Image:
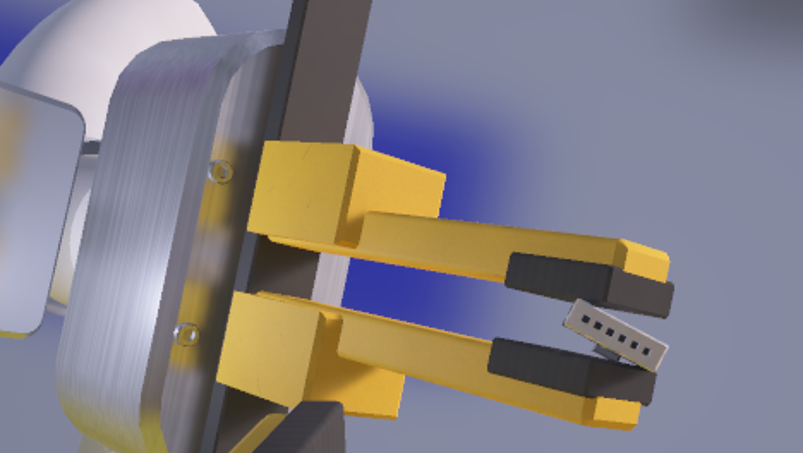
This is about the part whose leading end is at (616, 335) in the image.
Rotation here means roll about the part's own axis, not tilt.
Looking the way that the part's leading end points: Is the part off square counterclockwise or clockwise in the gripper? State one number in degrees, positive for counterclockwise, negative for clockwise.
17
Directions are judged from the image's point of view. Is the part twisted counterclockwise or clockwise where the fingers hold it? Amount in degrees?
17 degrees clockwise
